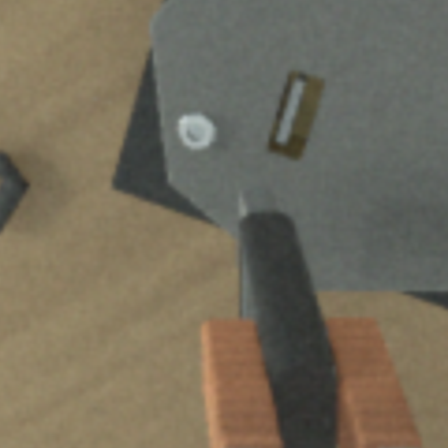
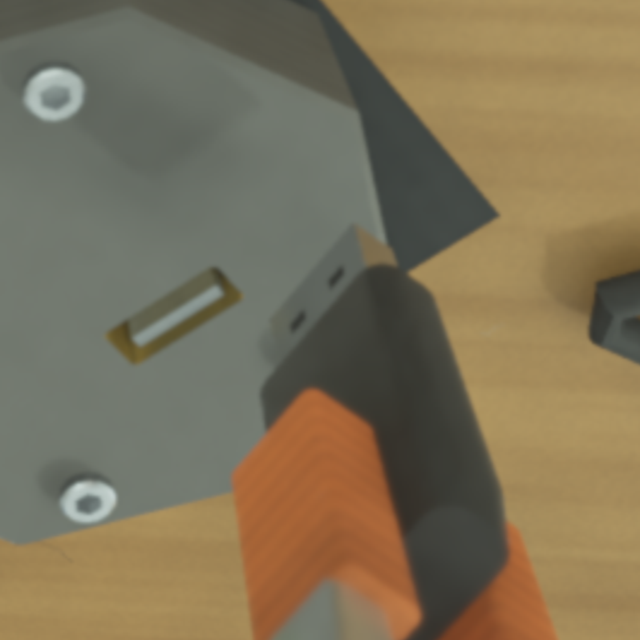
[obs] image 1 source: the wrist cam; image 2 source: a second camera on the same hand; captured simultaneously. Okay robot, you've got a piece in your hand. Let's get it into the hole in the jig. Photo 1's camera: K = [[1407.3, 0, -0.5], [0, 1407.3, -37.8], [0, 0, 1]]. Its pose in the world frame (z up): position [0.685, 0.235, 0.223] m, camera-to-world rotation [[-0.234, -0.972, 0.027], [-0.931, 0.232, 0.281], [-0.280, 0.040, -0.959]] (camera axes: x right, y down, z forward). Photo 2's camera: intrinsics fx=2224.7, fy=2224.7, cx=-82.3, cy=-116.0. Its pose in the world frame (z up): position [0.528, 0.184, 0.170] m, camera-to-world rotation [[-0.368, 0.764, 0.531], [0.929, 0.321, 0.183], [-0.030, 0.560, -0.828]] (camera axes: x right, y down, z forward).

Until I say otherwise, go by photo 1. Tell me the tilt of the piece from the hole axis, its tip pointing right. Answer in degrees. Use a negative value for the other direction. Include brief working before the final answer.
Tip at (256,227)
30 mm back along its center line: (284,341)
If it were straight, that would be at (220,312)
The difference has a component of 70.0 px right
At about 8.63 px/mm, that's 70.0 / 8.63 = 8.1 mm
Its tail end leans asin(8.1 / 30) = 16° that way, so its tip points left
=> -16
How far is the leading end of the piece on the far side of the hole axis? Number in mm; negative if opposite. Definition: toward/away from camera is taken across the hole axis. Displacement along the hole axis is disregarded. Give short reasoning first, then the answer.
Photo 1: tip at (256,227), hole at (295,115)
Photo 2: tip at (330,284), hole at (173,316)
Let g be the gap along the axis, d the offset away from photo 1's camera, and s the offset to the right in photo 1
s ≈ 1.1 mm
In photo 1 it looks 16.6 mm out along the axis: 0.29 g + 0.96 d - 0.01 s = 16.6
In photo 2 it looks 0.6 mm out along the axis: 0.67 g - 0.23 d - 0.71 s = 0.6
Solving: g = 7.2 mm, d = 15.1 mm
=> 15.1
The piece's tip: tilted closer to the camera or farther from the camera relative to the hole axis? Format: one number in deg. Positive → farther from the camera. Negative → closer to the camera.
-1
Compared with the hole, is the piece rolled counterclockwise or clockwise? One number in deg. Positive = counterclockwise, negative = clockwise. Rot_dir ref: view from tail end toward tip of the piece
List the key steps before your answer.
Across its tip, its midline runs from (240,227) to (272,227)
Matched to the hole, that would run from (240,223) to (271,231)
So it's rolled about 17° counterclockwise
=> 17
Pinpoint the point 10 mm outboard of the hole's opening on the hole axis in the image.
(287,135)
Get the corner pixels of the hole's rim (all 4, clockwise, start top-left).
(290,68), (326,80), (300,162), (265,150)
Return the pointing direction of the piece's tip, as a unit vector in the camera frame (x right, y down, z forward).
[0.06, -0.27, 0.96]
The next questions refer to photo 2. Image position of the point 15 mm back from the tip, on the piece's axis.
(351,366)
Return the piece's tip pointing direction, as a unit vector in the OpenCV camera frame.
[0.06, -0.27, 0.96]
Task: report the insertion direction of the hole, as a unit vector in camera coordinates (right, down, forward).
[-0.07, -0.49, 0.87]
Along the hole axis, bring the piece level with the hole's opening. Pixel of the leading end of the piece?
(311,233)
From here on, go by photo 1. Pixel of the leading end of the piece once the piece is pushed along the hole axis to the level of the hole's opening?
(263,210)
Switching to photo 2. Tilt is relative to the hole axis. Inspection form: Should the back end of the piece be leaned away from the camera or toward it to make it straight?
The back end should be leaned 15° away from the camera.
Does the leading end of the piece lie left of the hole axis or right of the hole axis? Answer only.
Right
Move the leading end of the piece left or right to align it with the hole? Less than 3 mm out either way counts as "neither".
Left
